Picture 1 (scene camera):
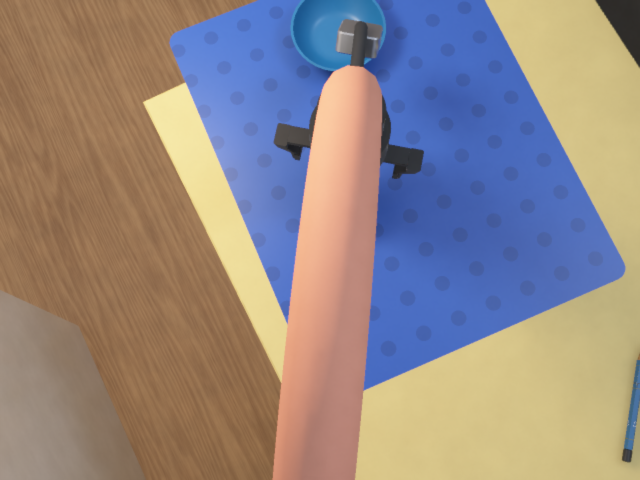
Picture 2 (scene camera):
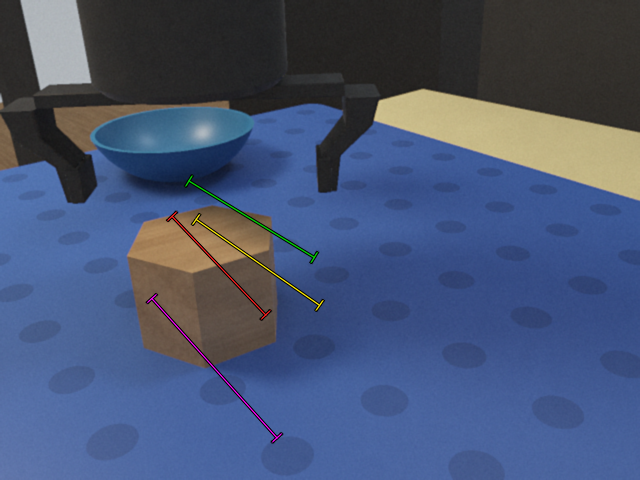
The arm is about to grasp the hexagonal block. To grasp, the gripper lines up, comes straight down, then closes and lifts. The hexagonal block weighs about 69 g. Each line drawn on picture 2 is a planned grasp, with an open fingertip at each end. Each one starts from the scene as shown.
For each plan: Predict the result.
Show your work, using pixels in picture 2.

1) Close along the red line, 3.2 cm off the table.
Open fingertips: [172, 216] and [265, 314]
Way in: clear.
The fingers overlap it by 1.1 cm from their tips.
Width at the pads: 5.5 cm
Once gripped, the pads press on it head-on.
Weight: about 69 g
Center of mass: [208, 281], 0.3 cm horizontally from the middle of where it's gripped
The pads can hold that.
Answer: It's held firmly, and lifts cleanly.

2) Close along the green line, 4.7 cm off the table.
Open fingertips: [188, 181] and [314, 257]
Way in: clear.
Between the pads: nothing. They close 0.3 cm short of it.
Answer: The fingers miss it, and close on air.

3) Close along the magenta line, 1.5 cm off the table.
Open fingertips: [151, 298] and [276, 437]
Way in: a finger hits the hexagonal block at [164, 231].
Answer: A finger hits the hexagonal block on the way in.
